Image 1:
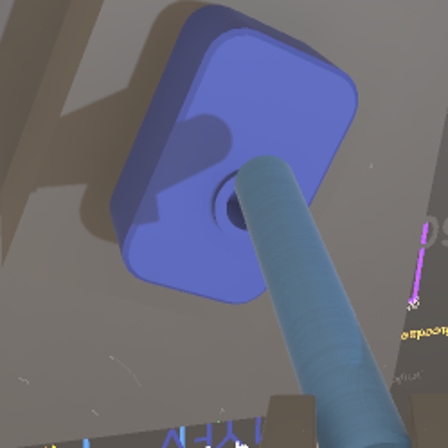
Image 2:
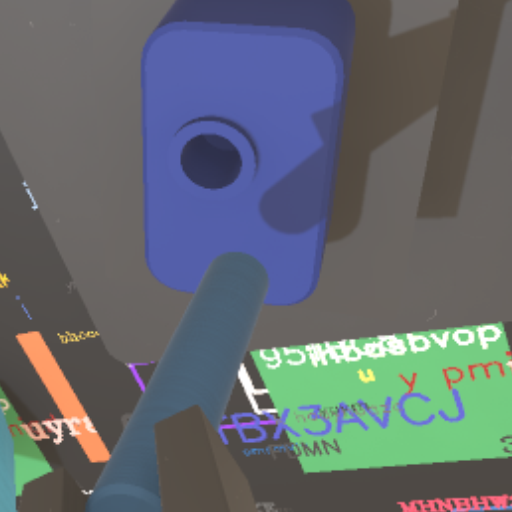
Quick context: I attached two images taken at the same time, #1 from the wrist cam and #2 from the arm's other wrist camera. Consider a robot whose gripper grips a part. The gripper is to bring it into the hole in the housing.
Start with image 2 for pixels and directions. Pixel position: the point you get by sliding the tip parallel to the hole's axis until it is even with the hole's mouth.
(256, 221)
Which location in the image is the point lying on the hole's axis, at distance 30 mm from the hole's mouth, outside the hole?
(185, 218)
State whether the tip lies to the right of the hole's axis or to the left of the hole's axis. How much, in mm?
Right, 17.8 mm
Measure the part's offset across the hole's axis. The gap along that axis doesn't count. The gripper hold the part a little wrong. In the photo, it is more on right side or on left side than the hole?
Right side
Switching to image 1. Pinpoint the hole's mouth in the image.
(252, 206)
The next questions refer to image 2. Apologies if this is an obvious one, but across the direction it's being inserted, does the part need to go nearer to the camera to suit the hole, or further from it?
nearer
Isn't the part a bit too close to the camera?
No
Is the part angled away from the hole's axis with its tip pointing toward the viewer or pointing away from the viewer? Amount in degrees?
Away, 10°
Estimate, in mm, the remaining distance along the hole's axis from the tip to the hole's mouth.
28.5 mm
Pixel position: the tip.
(237, 278)
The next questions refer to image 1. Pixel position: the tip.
(263, 179)
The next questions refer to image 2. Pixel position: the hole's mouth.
(210, 161)
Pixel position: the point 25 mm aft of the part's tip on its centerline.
(218, 323)
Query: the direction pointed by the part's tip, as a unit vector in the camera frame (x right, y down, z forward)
[0.33, -0.43, 0.84]
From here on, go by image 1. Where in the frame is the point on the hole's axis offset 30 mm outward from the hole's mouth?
(280, 249)
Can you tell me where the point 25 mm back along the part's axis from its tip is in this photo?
(283, 232)
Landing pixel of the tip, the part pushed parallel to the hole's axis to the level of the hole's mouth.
(236, 143)
